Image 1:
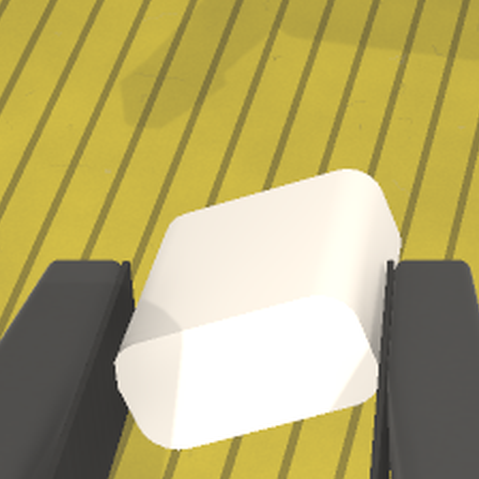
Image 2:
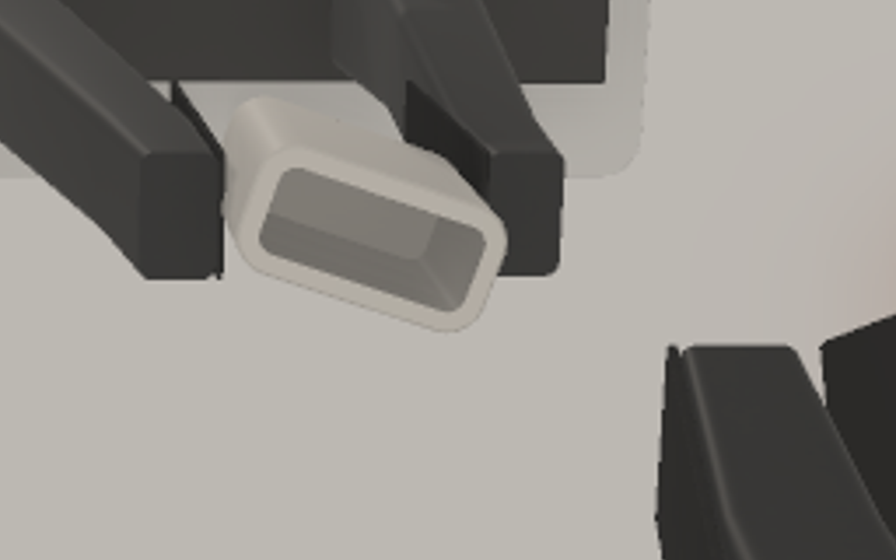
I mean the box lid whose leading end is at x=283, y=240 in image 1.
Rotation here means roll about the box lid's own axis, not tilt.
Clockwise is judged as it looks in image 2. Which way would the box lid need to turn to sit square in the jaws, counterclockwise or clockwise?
counterclockwise
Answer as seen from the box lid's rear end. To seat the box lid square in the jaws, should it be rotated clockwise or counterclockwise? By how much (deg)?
clockwise, 19°
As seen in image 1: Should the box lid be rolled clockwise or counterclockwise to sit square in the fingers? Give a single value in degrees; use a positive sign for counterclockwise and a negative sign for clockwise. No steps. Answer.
-19
